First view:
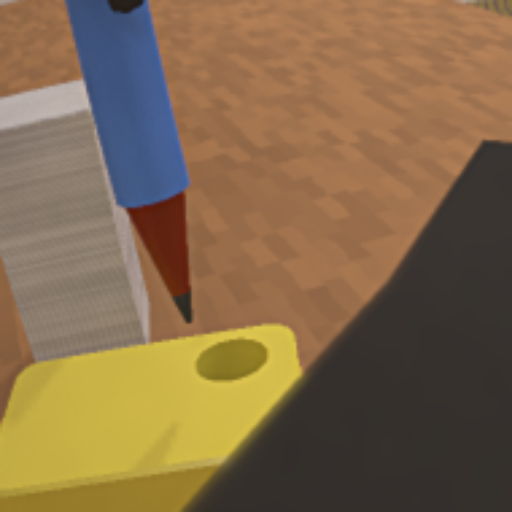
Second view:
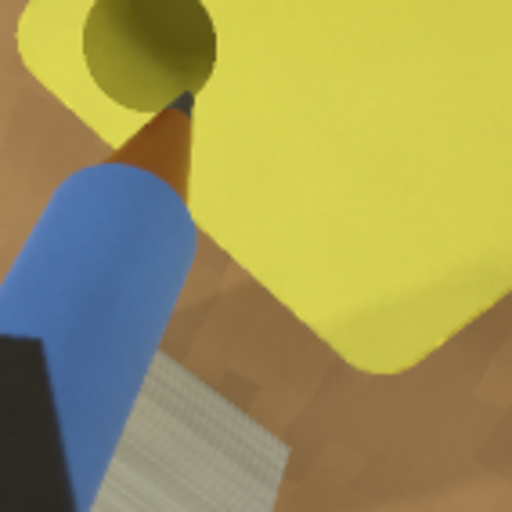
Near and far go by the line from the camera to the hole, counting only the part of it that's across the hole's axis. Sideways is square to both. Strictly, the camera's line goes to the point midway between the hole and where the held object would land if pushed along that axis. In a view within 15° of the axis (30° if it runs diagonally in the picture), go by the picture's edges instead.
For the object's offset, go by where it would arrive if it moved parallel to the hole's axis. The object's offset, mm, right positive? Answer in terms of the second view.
9.4 mm
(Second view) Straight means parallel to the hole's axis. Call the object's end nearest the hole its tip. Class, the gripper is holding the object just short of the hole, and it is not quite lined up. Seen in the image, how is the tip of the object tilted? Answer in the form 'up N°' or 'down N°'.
up 6.6°
